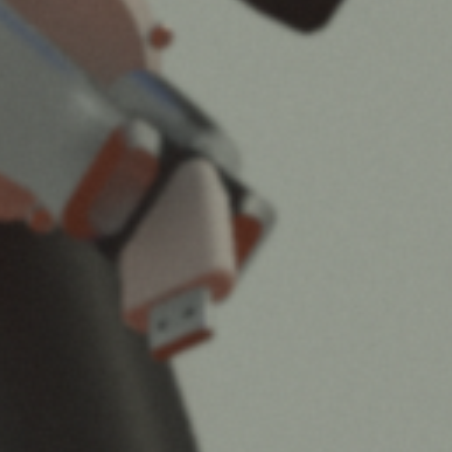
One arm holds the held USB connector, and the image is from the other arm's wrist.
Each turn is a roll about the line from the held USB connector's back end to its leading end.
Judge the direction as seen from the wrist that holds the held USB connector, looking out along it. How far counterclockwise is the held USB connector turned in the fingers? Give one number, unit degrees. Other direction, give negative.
18

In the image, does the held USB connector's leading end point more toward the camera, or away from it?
toward
